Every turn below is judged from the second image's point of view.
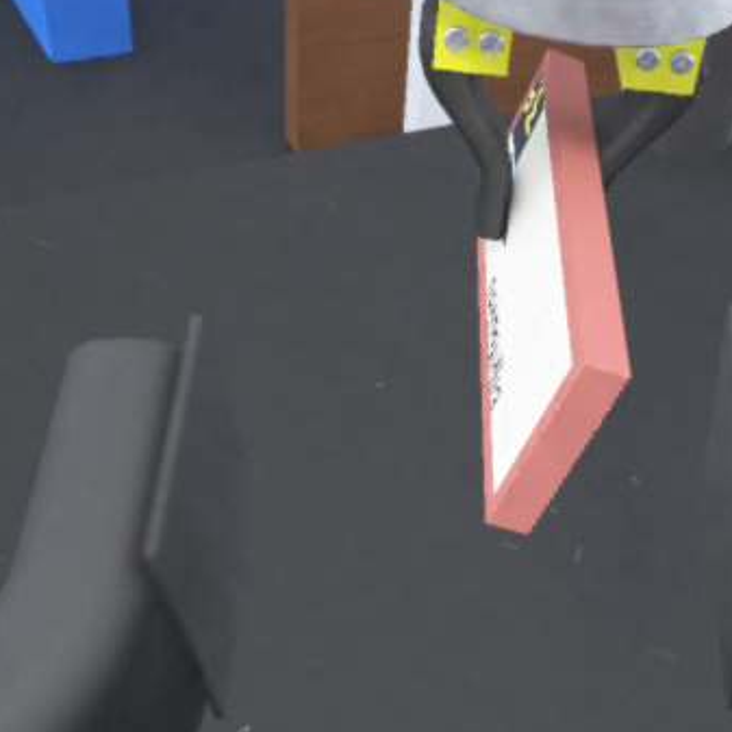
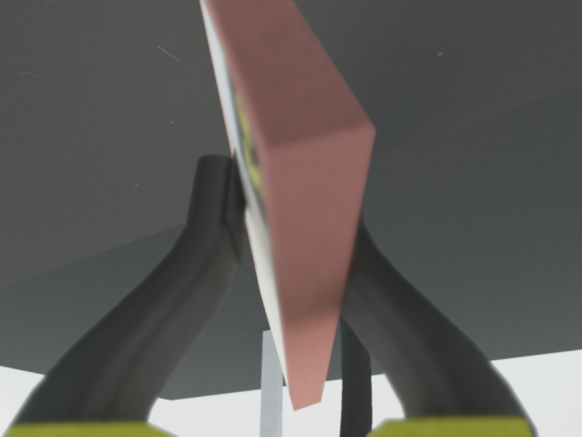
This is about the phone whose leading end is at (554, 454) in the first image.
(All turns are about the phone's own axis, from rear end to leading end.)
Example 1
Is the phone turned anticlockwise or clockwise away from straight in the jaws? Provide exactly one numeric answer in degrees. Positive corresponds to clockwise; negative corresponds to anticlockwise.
-17
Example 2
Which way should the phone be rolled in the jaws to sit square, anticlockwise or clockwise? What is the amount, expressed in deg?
Clockwise, 17°
